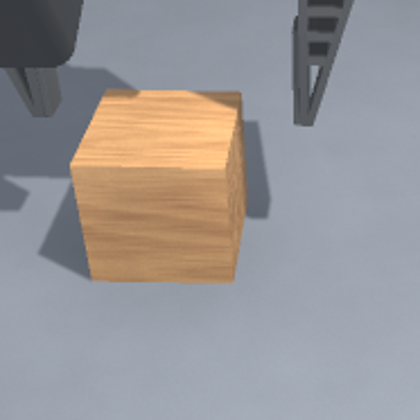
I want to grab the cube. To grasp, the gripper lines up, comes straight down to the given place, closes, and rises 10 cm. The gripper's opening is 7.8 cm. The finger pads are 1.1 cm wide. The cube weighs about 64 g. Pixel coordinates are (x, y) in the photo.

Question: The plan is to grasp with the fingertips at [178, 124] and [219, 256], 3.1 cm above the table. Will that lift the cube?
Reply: Yes.
